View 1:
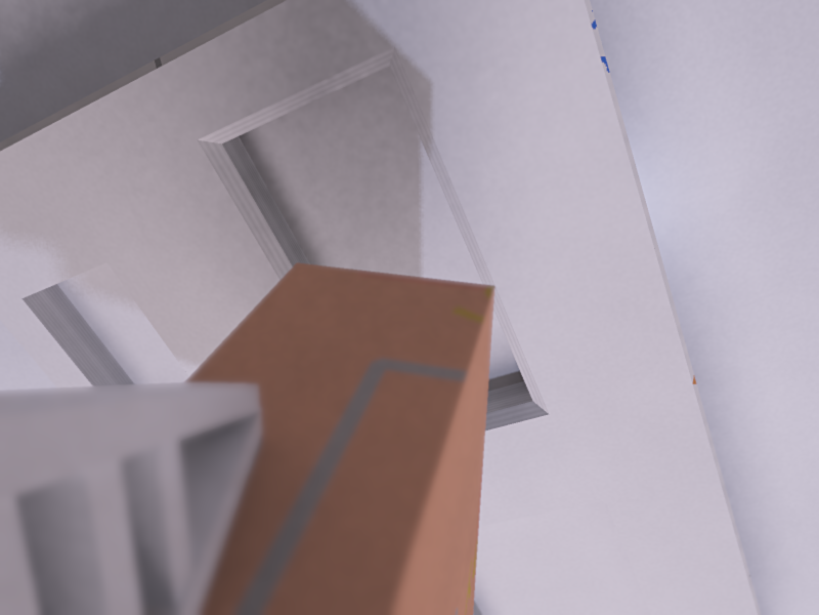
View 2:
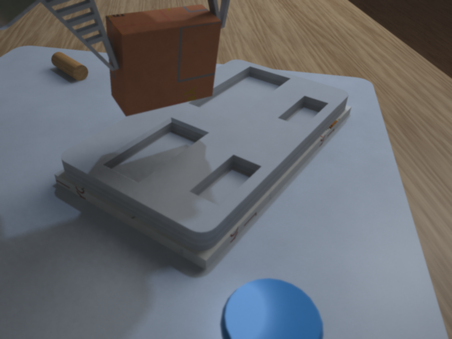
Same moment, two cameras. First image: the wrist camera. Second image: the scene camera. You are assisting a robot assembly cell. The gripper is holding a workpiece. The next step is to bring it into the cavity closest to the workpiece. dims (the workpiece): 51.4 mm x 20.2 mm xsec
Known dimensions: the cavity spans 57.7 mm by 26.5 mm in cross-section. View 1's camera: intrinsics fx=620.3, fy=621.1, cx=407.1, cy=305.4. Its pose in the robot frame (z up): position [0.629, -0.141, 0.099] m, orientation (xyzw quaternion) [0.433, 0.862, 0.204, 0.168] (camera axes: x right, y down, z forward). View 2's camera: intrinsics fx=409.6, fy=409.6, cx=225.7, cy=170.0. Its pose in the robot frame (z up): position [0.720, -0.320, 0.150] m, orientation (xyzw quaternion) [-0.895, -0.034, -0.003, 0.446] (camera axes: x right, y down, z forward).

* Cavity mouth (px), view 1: [388, 289]
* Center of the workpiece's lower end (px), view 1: [398, 463]
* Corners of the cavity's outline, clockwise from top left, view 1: [216, 147], [387, 68], [533, 408], [389, 446]
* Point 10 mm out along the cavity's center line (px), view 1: [378, 323]
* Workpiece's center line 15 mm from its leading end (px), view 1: [356, 570]
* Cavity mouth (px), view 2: [156, 146]
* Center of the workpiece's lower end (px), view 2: [163, 96]
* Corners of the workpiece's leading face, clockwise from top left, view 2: [111, 95], [195, 78], [212, 96], [125, 117]
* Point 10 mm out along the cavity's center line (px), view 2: [155, 131]
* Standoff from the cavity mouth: 28.0 mm
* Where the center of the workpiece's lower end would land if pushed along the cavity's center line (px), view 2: [165, 138]
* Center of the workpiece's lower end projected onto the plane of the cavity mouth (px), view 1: [420, 337]
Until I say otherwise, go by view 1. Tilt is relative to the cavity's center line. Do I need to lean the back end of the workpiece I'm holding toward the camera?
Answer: Yes.
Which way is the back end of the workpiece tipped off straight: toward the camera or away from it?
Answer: The back end is tipped away from the camera.
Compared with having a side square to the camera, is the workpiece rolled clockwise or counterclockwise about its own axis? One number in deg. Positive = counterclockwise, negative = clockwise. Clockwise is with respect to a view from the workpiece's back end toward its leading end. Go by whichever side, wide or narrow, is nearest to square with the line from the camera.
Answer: 17
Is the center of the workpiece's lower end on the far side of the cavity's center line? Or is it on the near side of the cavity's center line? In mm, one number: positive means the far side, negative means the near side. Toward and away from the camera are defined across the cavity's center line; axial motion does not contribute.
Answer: 7.1
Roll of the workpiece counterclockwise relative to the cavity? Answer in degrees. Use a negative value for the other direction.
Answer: -23
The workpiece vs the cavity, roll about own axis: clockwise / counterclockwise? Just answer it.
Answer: Clockwise
